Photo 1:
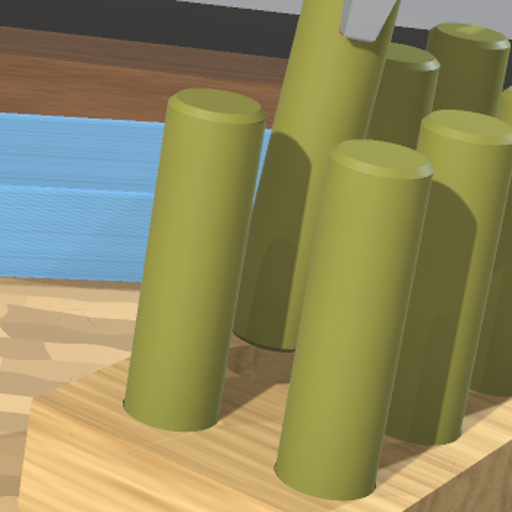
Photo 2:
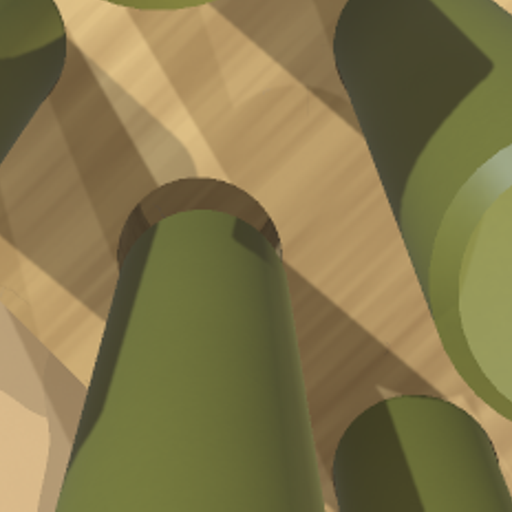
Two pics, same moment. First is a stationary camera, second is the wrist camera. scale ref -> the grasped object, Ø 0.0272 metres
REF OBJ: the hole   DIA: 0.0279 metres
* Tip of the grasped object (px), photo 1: (267, 335)
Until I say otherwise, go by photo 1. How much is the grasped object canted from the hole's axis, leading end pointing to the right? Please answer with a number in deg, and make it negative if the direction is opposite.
-4
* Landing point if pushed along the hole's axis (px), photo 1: (262, 365)
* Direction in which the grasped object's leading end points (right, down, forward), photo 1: [-0.21, 0.94, 0.28]
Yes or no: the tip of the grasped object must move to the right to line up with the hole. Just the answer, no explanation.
Yes
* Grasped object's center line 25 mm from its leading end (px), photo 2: (199, 359)
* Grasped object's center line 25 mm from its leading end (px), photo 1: (286, 259)
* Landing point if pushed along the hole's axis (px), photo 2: (205, 266)
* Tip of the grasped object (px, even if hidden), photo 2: (203, 292)
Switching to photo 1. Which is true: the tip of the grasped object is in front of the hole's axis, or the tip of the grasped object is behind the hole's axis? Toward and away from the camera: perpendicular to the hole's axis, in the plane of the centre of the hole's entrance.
In front
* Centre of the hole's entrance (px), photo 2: (199, 258)
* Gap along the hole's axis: 9.9 mm
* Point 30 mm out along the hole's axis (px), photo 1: (281, 272)
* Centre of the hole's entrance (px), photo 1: (266, 364)
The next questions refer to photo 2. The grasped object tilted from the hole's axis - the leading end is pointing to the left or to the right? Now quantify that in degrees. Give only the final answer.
1° left
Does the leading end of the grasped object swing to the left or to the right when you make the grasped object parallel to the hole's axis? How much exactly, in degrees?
1° right
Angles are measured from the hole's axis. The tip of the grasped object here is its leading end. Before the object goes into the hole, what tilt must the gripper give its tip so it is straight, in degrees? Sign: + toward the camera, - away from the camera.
+4°
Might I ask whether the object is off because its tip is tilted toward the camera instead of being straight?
No
